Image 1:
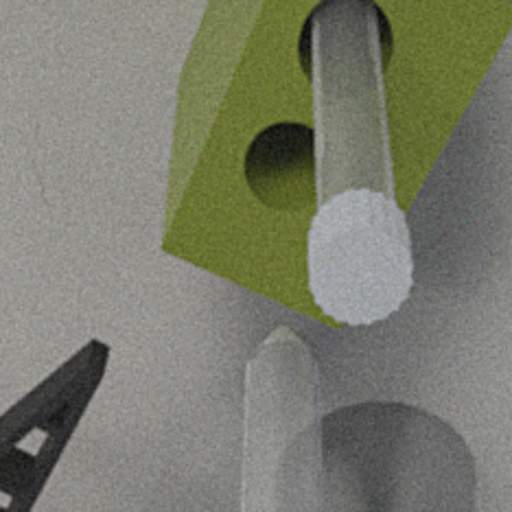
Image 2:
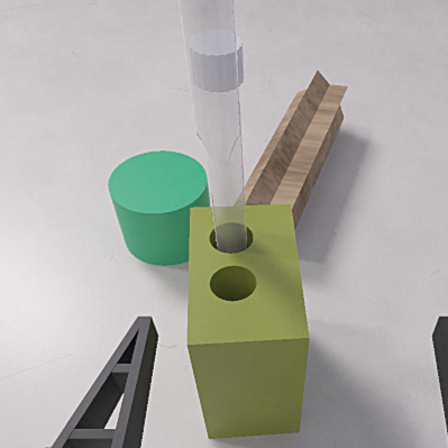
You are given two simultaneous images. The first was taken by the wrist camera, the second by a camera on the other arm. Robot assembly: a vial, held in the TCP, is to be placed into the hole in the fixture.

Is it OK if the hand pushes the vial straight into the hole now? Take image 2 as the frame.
Yes. It's lined up and straight, so guide it straight in.

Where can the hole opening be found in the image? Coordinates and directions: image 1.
(288, 167)

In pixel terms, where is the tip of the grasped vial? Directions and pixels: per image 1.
(282, 334)

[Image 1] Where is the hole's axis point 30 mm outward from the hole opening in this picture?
(288, 288)

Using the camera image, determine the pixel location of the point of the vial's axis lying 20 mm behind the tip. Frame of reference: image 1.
(282, 438)

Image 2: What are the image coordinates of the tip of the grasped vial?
(221, 163)

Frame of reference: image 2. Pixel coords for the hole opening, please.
(233, 283)

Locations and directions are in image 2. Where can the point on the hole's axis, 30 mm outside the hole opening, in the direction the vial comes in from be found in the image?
(225, 191)

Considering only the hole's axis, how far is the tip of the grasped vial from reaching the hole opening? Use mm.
38.1 mm

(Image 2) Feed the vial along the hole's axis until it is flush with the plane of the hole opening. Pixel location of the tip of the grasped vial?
(232, 286)

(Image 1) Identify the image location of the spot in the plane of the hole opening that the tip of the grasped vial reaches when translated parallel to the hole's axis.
(282, 174)

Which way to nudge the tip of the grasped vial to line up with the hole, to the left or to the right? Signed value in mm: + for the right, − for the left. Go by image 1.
0.7

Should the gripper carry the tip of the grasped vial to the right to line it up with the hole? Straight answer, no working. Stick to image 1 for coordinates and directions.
Yes
